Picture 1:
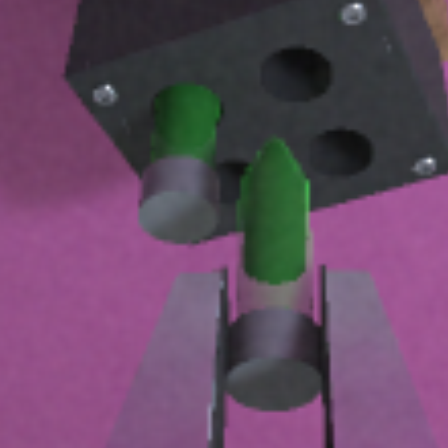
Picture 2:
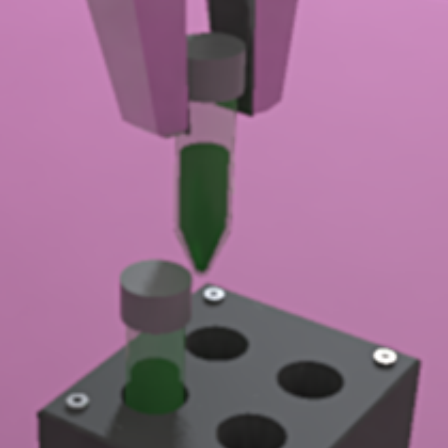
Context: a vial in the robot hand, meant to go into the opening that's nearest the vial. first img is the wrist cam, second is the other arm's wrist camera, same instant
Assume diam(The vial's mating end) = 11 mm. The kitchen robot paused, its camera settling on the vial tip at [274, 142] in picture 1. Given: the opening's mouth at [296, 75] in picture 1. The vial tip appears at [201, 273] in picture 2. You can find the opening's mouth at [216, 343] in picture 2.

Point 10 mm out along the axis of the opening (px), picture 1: [297, 114]
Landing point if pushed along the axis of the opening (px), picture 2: [198, 347]
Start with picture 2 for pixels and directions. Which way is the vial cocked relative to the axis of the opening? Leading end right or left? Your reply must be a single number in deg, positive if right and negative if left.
+0.1
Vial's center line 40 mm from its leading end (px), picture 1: [274, 346]
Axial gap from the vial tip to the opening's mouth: 17 mm
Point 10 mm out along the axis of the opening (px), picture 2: [218, 301]
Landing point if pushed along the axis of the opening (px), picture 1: [274, 73]
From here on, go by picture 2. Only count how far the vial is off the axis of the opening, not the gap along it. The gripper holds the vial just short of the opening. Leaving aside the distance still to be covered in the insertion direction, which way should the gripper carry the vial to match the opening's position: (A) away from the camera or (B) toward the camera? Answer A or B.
A
